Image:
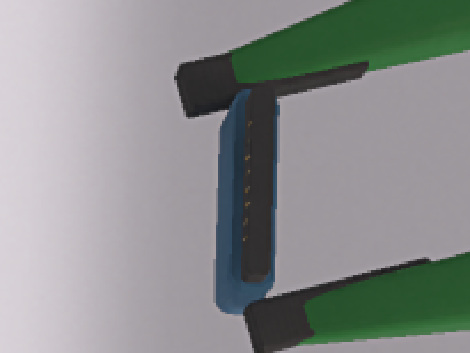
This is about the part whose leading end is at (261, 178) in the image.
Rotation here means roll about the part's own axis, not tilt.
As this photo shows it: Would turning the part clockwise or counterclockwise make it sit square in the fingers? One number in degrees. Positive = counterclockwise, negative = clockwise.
18
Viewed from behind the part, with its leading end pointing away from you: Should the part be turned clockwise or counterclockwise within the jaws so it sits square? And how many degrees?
18° clockwise
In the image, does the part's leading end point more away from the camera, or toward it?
Toward
